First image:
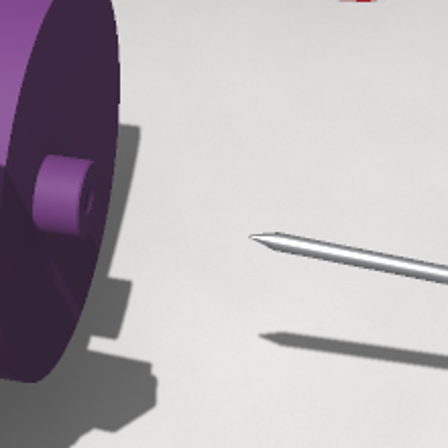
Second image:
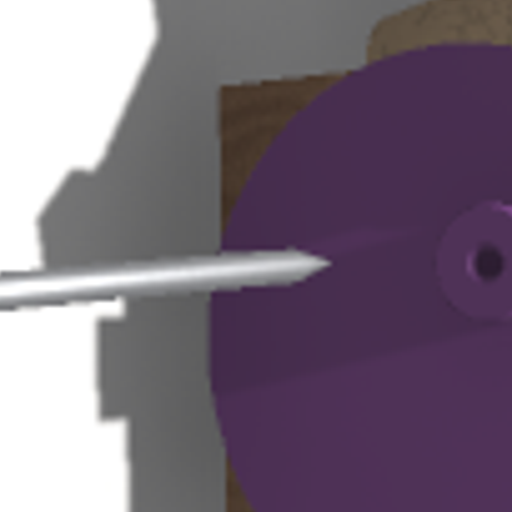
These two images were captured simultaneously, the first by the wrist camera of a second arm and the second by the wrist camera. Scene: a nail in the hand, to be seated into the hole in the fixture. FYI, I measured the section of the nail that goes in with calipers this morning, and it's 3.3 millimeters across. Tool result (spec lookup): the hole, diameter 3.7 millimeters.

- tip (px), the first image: [249, 236]
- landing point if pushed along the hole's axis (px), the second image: [458, 262]
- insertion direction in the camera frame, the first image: [-0.98, -0.14, 0.14]
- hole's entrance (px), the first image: [88, 200]
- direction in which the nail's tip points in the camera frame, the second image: [0.74, -0.08, 0.67]
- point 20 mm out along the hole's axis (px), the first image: [198, 216]

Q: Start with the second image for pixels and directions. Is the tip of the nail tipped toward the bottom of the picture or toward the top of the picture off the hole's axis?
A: up

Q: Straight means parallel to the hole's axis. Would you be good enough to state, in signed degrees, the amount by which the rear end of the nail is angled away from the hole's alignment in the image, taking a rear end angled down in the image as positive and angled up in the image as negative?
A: +3°
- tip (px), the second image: [326, 262]
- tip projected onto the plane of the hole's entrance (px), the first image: [90, 212]

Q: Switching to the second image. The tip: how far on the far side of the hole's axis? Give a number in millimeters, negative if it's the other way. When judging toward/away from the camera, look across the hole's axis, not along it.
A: +3.7

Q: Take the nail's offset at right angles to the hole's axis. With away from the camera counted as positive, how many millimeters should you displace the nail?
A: -3.7 mm
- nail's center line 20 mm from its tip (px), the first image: [358, 257]
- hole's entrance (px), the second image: [485, 263]
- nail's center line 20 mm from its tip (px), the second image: [180, 275]
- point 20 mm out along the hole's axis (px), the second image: [402, 263]

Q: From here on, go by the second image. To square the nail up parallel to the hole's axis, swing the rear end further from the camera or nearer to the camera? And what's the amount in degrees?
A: nearer, 10 degrees

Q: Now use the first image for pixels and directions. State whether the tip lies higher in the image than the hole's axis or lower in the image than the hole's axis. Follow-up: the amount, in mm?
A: lower, 2.2 mm

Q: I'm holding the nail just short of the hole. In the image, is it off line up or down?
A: down
